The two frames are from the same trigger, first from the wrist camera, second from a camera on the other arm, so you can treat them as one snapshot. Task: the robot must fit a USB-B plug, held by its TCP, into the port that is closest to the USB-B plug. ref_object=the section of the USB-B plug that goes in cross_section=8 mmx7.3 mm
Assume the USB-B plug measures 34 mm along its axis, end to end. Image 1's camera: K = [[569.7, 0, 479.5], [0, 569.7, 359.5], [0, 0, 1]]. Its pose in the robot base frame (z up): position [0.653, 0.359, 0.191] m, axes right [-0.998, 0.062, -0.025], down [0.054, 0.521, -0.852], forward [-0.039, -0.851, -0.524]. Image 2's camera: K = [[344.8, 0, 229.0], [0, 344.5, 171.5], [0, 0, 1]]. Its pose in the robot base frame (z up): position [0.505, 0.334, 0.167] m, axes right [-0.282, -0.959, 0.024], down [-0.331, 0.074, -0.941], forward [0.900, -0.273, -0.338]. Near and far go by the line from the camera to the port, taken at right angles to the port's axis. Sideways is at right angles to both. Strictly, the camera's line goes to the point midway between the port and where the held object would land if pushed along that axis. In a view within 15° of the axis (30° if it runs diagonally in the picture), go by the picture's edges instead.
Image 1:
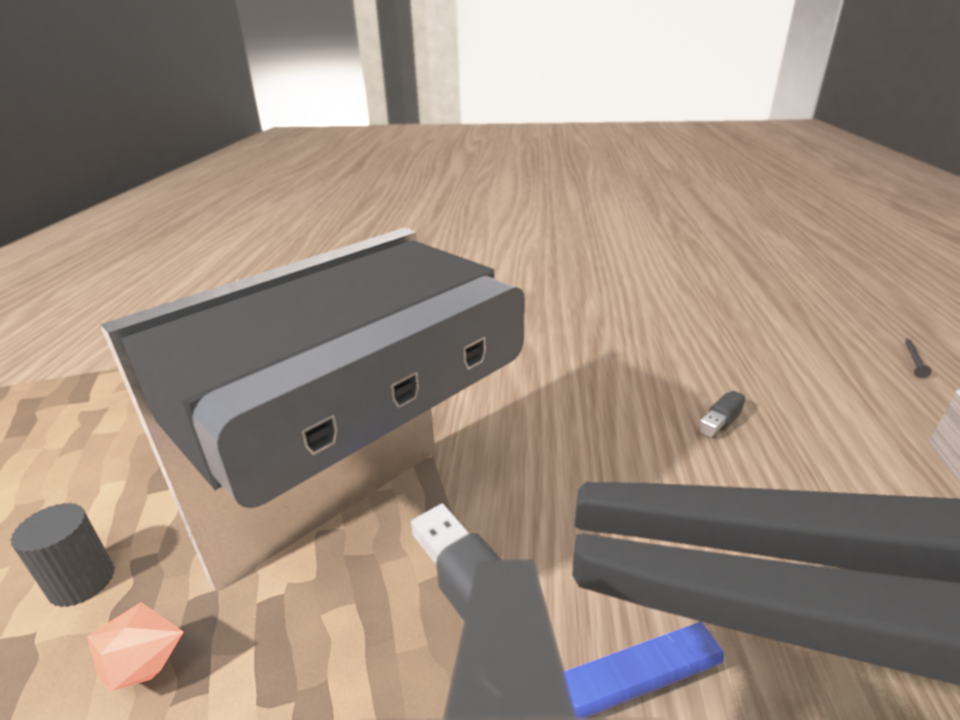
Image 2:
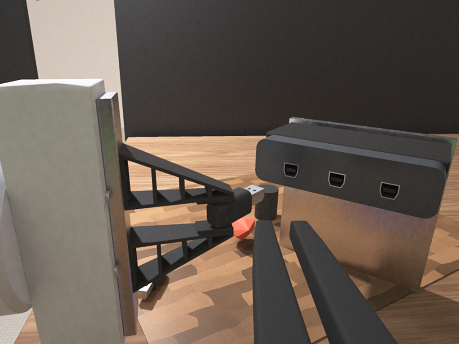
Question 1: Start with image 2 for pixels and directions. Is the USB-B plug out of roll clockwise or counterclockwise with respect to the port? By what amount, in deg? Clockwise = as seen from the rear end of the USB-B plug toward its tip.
1° counterclockwise
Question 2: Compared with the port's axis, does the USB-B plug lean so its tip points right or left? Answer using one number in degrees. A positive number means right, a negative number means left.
9
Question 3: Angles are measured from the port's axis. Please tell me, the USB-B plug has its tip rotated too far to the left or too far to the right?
Too far to the right.
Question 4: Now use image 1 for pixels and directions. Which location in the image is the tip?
[427, 522]
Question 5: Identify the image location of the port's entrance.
[321, 436]
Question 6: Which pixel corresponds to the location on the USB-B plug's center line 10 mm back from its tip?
[452, 553]
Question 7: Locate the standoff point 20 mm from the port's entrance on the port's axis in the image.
[364, 471]
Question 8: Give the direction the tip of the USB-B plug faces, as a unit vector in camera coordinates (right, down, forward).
[-0.58, -0.44, 0.68]
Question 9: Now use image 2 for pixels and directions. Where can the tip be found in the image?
[258, 192]
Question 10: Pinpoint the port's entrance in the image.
[290, 170]
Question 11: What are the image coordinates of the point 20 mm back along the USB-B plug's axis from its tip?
[233, 205]
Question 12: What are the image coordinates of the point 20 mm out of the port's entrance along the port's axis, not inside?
[277, 179]
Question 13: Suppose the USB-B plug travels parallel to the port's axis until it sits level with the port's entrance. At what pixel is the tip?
[290, 170]
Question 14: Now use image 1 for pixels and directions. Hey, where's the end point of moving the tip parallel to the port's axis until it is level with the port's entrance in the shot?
[320, 436]
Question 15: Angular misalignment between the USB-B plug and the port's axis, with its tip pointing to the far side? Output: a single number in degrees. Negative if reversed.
3
